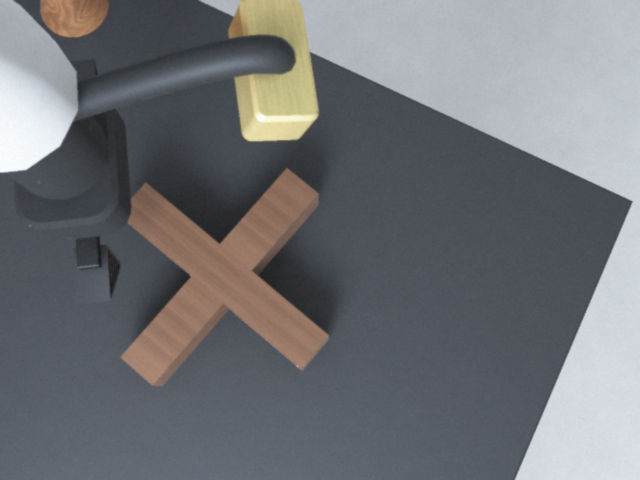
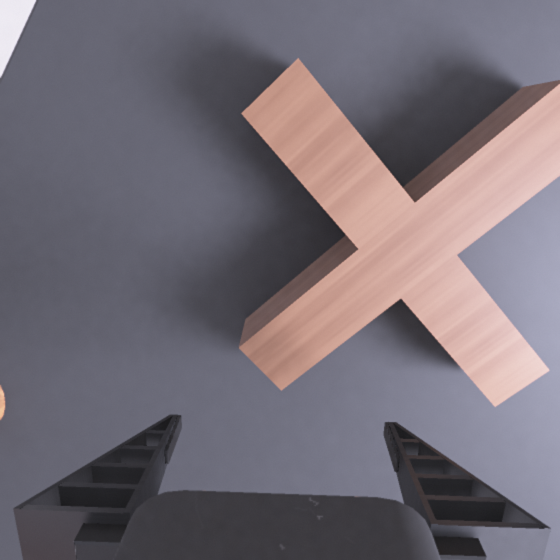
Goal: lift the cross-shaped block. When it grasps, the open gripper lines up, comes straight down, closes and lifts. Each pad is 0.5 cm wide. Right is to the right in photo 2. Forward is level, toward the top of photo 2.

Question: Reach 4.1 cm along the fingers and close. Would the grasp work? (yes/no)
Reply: no
